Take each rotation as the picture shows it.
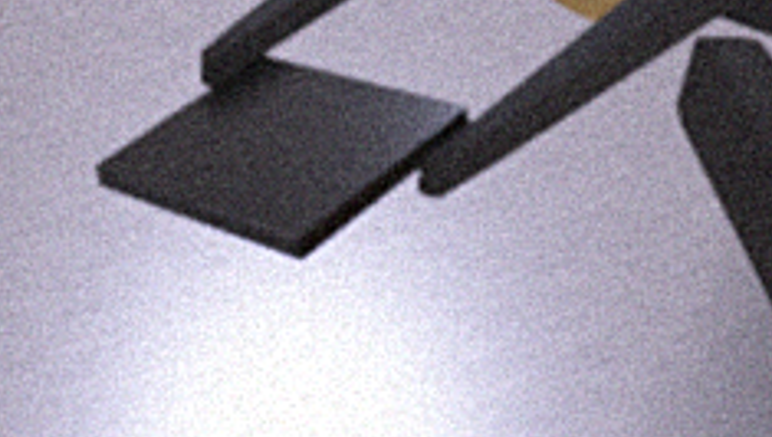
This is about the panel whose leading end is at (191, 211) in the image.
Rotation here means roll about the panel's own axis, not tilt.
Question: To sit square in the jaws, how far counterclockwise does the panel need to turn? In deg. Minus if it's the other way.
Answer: -11.3
